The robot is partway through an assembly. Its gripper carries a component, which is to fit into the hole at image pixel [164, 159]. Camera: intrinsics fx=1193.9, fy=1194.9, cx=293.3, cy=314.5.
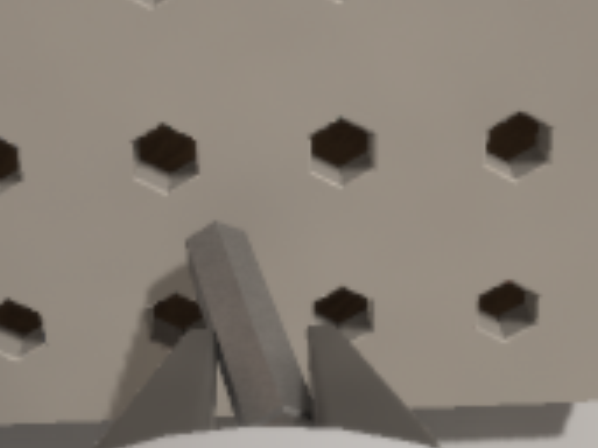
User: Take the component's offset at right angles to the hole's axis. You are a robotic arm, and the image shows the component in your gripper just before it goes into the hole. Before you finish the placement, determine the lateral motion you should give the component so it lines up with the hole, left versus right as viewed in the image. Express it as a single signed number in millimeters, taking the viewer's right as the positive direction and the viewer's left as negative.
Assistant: -8 mm
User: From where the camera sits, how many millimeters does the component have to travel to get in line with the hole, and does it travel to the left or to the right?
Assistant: 8 mm, to the left
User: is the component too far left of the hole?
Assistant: no
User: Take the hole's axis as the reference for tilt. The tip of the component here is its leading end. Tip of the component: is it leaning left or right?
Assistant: Left.
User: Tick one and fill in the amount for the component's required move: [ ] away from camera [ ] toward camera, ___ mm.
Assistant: Toward camera, 9 mm
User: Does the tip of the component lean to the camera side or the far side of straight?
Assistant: It leans to the camera side, by 8°.
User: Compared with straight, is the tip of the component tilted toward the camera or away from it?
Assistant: The tip is tilted 8° toward the camera.
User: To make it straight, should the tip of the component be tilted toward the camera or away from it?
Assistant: The tip should be tilted 8° away from the camera.
